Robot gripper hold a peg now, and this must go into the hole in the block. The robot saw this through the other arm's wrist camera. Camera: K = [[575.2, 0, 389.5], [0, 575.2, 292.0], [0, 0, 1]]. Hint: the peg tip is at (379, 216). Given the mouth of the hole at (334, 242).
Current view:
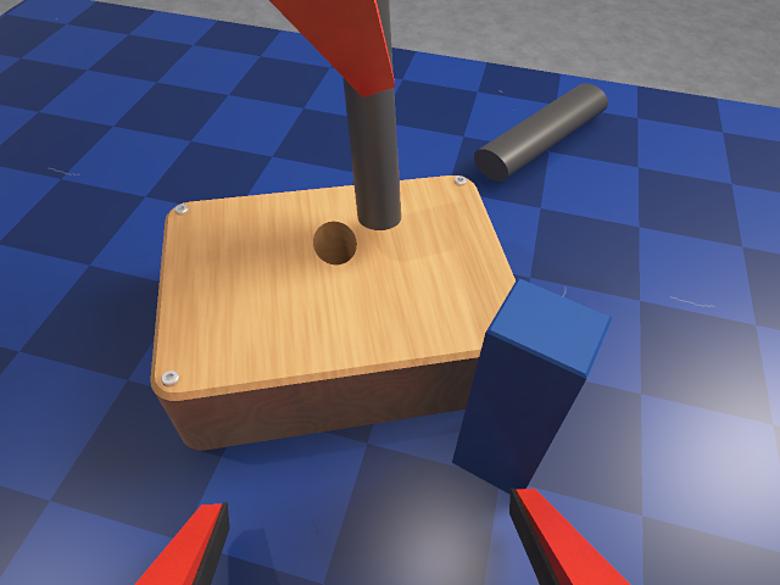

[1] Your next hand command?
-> Swing the peg's tail end 3.9 degrees right and 16.5 degrees to the near side, pivoting on its lower end. Move the peg 13.6 mm left and 1.8 mm to the near side. Then slide it straight in.
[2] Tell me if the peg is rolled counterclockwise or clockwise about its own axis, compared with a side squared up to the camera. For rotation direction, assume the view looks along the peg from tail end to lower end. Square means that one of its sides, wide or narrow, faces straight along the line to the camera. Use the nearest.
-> counterclockwise
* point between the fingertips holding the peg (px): (367, 23)
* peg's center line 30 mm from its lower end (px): (371, 115)
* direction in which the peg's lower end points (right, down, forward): [0.06, 0.82, 0.56]
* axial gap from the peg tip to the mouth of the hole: 8.8 mm
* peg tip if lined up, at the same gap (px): (333, 221)
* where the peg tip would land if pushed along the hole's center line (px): (379, 237)
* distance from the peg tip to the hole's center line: 13.7 mm
